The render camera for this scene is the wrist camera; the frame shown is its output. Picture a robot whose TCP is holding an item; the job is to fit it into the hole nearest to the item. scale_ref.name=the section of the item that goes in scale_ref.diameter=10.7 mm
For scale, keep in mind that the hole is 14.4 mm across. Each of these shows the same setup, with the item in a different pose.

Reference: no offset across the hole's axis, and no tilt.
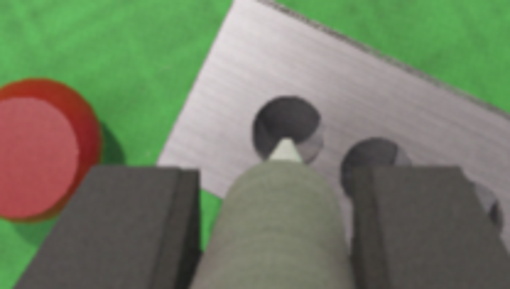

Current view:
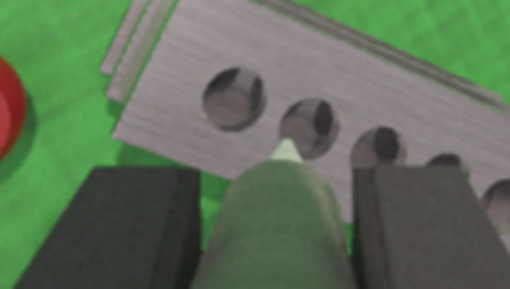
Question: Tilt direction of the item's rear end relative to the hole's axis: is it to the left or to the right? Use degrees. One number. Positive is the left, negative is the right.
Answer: 17
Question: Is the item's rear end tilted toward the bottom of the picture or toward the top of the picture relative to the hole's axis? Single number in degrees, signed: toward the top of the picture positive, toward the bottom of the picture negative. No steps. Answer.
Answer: 13
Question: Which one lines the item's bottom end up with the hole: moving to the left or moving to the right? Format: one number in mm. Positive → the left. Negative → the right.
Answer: 3
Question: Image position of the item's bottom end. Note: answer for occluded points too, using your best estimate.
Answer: (286, 145)
